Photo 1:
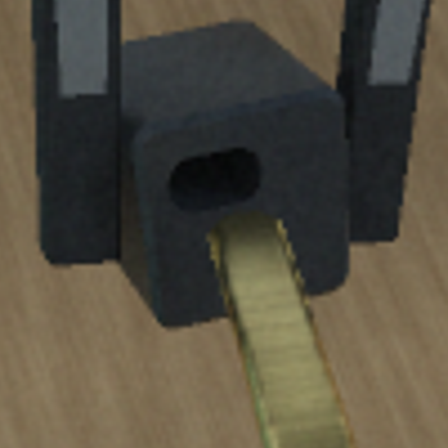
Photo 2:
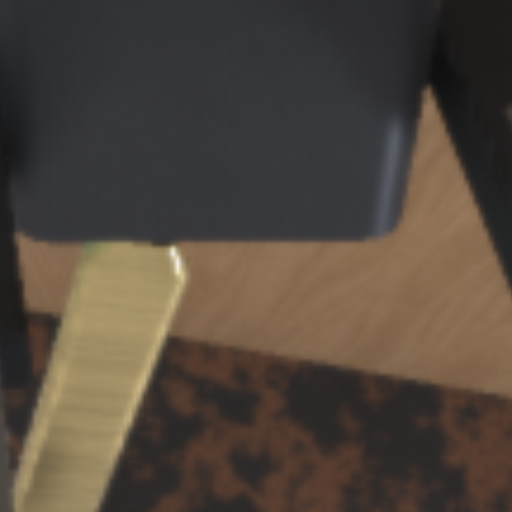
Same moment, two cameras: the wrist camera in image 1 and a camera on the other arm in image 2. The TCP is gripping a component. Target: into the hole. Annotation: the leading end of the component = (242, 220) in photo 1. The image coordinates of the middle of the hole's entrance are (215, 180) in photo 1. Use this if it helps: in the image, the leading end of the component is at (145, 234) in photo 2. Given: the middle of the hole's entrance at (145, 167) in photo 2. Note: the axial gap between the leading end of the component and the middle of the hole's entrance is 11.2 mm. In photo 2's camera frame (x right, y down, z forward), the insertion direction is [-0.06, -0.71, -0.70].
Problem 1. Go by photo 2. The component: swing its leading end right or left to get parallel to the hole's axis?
Left
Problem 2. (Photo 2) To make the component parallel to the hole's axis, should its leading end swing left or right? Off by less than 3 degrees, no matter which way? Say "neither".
Left
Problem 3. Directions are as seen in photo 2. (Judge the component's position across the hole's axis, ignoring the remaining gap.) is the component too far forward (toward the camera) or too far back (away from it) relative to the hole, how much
too far back, 1.6 mm
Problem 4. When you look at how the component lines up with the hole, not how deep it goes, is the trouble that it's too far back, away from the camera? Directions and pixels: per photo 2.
Yes
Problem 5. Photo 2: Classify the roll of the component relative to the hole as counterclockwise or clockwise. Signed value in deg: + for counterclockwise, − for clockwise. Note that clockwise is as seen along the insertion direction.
0.0
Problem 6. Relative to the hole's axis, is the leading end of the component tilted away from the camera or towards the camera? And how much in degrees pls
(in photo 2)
Towards, 2.2 degrees
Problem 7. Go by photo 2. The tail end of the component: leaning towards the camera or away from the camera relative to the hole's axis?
Away
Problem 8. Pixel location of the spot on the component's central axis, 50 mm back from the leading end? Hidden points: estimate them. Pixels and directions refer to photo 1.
(298, 410)
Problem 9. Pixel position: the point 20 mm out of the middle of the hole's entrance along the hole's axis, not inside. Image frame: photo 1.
(262, 232)
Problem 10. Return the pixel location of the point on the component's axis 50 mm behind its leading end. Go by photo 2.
(59, 488)
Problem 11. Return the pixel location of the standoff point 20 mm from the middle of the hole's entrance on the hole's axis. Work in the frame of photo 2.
(146, 306)
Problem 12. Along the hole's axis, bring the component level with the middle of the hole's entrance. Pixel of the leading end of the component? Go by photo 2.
(145, 152)
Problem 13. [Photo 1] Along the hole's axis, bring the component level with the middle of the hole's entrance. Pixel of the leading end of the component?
(216, 192)
